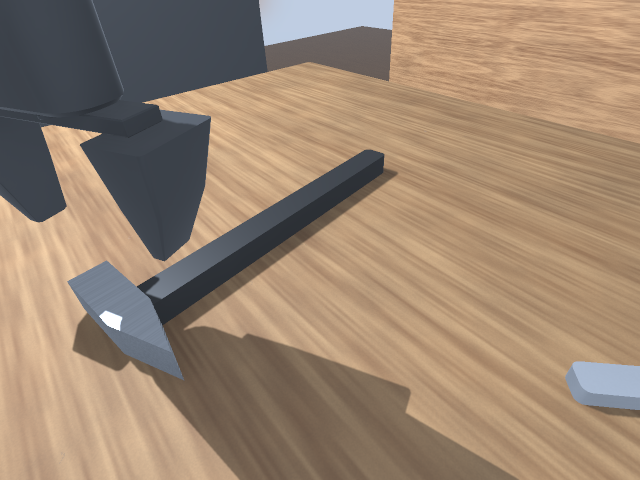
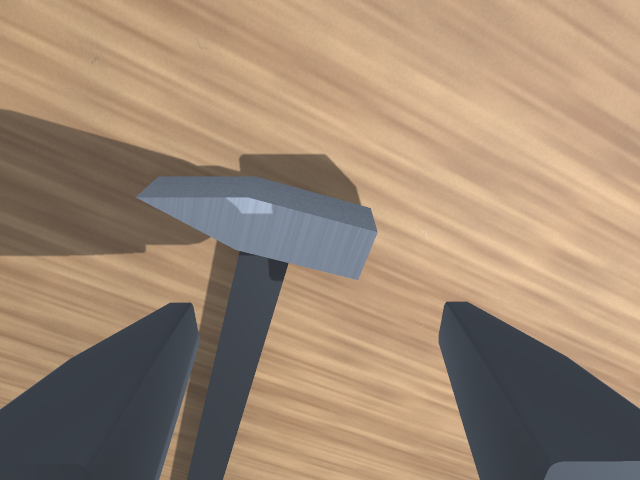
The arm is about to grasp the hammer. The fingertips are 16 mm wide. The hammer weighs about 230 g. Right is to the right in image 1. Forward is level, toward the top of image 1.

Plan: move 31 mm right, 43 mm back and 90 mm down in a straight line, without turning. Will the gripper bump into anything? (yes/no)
yes
